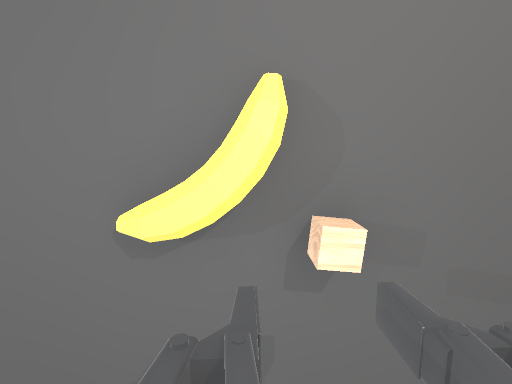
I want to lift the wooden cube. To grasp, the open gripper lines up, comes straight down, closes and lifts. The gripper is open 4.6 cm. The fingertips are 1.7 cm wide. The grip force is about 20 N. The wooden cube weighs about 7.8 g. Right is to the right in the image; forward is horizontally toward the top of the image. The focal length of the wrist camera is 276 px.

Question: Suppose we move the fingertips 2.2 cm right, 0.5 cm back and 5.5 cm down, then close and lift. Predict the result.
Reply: It's held firmly, and lifts cleanly.

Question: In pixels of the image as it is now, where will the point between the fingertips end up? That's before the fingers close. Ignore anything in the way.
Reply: (330, 259)

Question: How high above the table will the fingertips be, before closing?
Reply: 0.8 cm

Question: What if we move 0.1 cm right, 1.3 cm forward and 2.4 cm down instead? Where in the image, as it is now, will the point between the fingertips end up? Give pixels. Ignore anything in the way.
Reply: (306, 250)

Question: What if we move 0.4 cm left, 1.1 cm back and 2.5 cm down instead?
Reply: (294, 297)

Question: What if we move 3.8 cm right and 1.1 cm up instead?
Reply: (431, 319)

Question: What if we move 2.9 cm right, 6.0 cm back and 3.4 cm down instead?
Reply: (350, 371)
